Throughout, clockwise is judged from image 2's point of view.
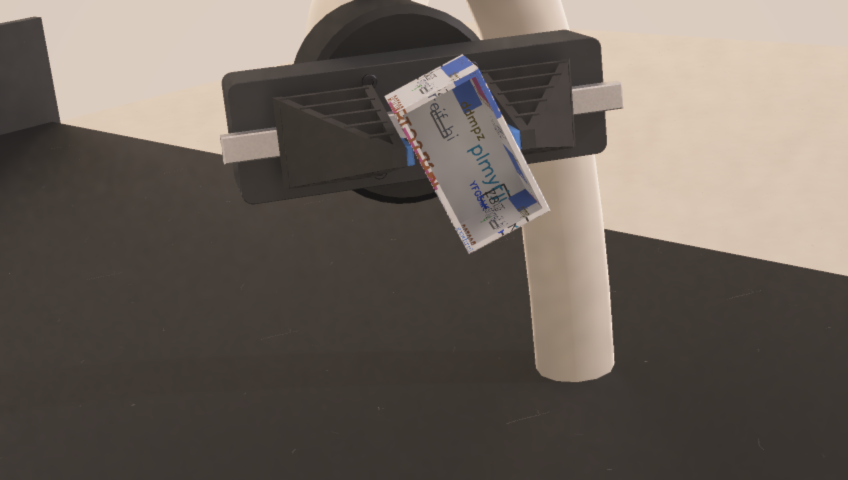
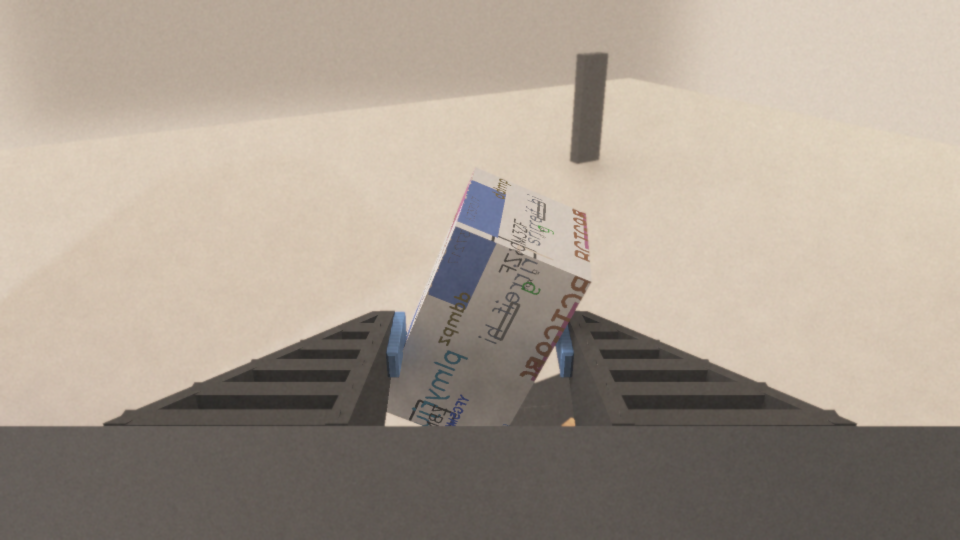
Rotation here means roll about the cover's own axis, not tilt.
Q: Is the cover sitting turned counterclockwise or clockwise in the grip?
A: Clockwise

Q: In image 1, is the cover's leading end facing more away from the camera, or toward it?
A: Toward
